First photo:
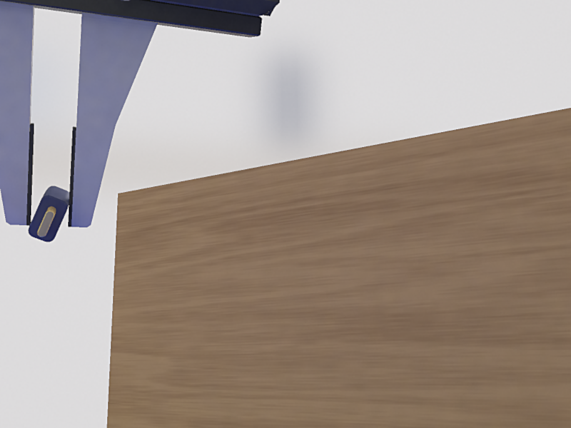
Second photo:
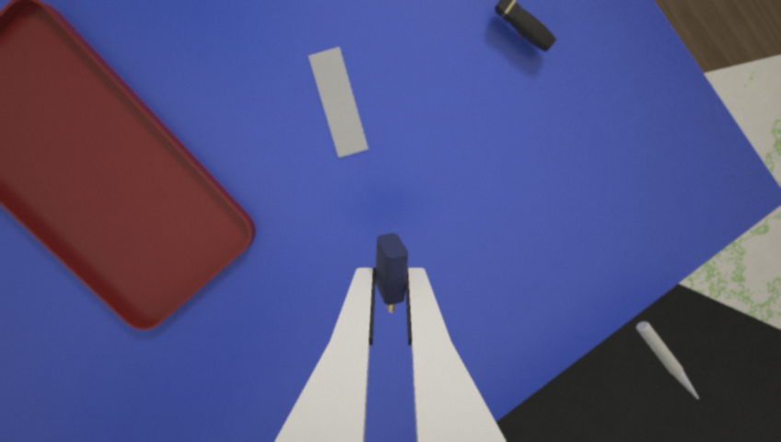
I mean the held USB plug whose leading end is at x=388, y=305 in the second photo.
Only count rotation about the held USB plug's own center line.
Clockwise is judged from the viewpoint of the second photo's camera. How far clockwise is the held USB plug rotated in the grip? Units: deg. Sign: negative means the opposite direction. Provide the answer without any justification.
-20

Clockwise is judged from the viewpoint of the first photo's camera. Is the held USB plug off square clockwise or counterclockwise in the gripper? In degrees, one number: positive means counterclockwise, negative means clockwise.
-20

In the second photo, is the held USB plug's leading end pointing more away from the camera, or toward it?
Away
